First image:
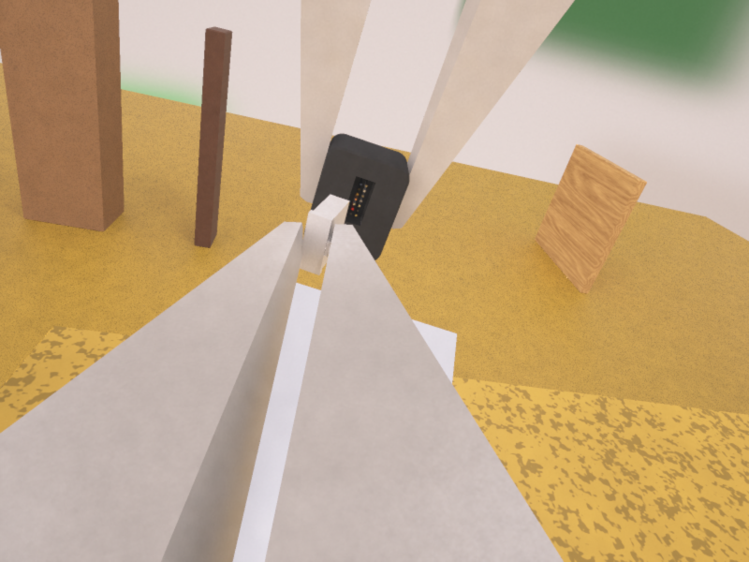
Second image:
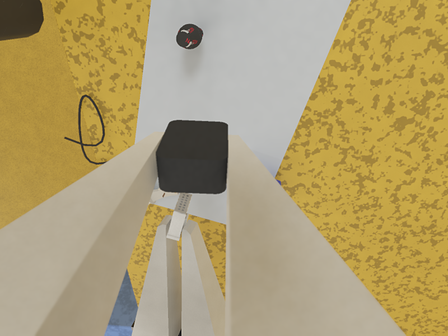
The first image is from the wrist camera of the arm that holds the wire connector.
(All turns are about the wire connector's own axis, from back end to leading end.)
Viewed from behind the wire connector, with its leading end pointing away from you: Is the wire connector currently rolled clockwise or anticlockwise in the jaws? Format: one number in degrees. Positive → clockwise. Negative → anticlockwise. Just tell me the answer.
11.9

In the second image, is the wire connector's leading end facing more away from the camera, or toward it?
Toward

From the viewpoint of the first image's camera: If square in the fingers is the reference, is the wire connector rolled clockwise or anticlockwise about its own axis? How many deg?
Clockwise, 11.9 degrees

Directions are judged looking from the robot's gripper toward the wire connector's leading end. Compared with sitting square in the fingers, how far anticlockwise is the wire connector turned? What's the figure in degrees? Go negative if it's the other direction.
-11.9

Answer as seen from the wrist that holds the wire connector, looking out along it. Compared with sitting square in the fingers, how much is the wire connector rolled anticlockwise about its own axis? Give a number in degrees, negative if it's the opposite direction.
-11.9
